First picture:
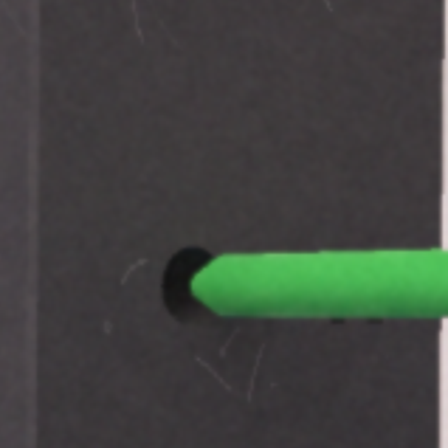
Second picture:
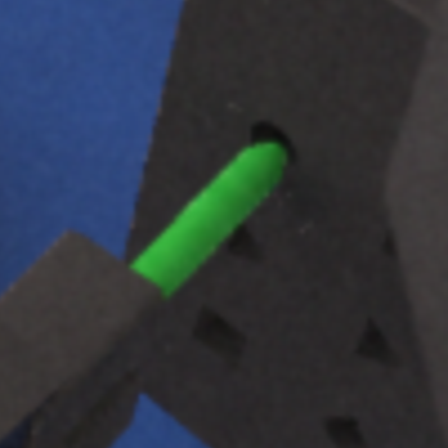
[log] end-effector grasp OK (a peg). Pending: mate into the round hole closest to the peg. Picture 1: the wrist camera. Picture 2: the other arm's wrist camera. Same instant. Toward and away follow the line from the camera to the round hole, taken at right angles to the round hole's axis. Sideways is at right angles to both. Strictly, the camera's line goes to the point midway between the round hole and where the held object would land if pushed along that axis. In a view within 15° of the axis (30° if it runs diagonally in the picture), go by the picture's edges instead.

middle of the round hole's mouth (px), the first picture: [193, 286]
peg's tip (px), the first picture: [200, 286]
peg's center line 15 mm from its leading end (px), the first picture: [338, 284]
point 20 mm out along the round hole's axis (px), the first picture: [362, 287]
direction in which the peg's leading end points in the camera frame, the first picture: [-0.78, 0.00, 0.62]
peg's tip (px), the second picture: [276, 151]
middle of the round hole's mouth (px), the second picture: [273, 146]
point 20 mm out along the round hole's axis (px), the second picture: [157, 242]
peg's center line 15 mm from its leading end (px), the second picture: [201, 228]
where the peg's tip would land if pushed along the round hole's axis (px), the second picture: [277, 150]
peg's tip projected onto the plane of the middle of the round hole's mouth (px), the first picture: [198, 286]

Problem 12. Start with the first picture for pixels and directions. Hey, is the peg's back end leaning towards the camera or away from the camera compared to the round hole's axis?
away

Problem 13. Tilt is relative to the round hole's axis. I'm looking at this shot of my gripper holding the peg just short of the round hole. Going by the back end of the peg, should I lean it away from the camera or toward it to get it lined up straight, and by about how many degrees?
Toward the camera, 6°

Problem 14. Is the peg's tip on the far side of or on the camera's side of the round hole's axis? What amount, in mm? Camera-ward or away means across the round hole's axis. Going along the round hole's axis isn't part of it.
0.6 mm to the far side

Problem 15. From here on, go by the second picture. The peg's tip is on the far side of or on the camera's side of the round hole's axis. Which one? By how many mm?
0.2 mm to the camera's side
